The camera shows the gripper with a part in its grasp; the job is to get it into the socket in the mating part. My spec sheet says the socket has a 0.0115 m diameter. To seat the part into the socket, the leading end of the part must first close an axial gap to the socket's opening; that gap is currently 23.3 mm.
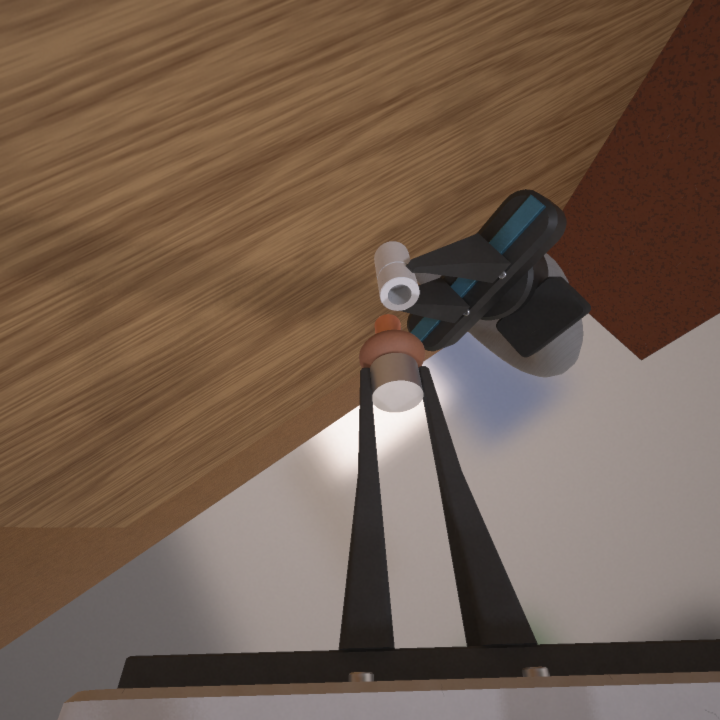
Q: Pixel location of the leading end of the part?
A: (387, 323)
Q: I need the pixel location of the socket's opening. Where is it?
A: (399, 294)
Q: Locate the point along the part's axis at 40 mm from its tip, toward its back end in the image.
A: (397, 395)
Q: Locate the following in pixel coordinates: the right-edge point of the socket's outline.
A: (411, 292)
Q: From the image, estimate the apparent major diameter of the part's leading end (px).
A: 25 px
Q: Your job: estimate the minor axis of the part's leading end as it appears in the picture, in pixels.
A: 18 px
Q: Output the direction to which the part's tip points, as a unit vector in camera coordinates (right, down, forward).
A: [-0.02, -0.72, 0.69]
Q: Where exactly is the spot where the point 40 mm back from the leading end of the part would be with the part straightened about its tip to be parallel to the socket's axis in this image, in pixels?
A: (398, 390)
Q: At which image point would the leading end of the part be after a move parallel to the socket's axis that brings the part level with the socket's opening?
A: (382, 294)
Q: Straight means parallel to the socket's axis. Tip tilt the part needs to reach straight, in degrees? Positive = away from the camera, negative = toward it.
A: +4°
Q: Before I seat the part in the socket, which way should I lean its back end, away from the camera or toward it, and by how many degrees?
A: Toward the camera, by 4 degrees.
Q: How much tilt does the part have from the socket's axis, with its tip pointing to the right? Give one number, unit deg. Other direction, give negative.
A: +1
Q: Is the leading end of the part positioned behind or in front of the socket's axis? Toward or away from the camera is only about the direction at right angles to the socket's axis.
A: In front
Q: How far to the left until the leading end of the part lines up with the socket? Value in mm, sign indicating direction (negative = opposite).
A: -8.0
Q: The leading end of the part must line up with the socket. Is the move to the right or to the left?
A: Right
